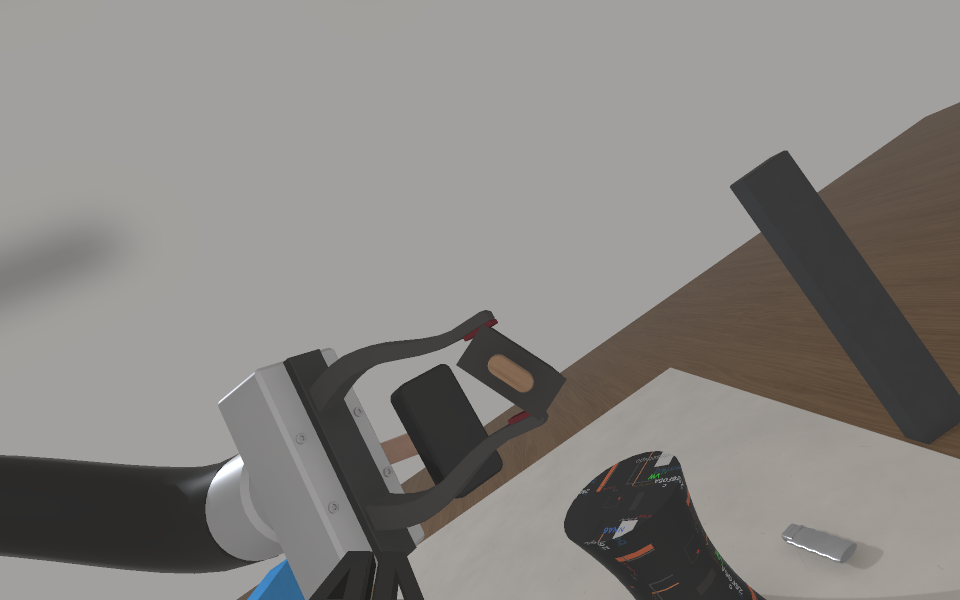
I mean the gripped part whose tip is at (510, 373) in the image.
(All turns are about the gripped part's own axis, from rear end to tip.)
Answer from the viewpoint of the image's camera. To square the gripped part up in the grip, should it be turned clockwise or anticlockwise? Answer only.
clockwise
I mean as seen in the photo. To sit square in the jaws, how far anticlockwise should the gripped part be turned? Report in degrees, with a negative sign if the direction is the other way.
-28.1
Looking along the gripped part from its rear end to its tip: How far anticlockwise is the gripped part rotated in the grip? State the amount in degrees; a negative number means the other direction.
-28.1
